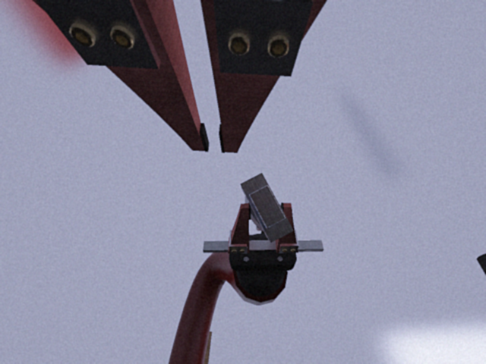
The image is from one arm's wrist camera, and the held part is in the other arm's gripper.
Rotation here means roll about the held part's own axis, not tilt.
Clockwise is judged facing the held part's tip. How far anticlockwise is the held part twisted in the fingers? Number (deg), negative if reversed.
27
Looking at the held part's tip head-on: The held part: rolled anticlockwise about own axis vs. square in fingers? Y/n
Yes
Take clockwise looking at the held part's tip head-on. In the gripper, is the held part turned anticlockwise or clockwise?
Anticlockwise
